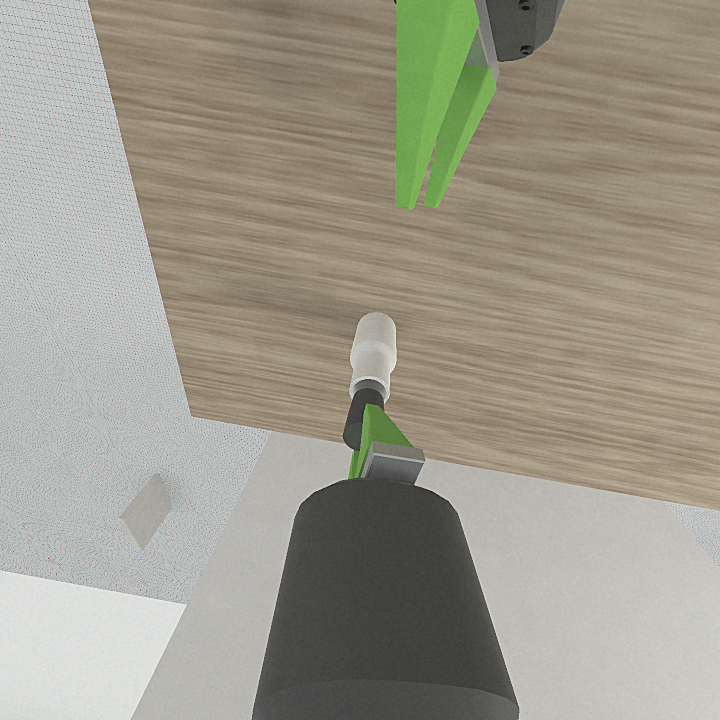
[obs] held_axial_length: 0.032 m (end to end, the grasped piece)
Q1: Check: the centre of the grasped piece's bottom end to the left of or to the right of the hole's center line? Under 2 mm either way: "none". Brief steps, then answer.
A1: Leading end at (368, 400), hole at (369, 392)
Gap along the axis ≈ 8.3 mm
Pushed straight in, it lands at (369, 392)
Its miss has a component of 0.2 px left
Scale that way ≈ 1.48 px/mm
Offset = 0.2 / 1.48 = 0.1 mm
=> none
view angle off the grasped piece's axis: 40°
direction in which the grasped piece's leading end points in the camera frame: [0.10, -0.53, 0.84]
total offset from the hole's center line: 0.2 mm
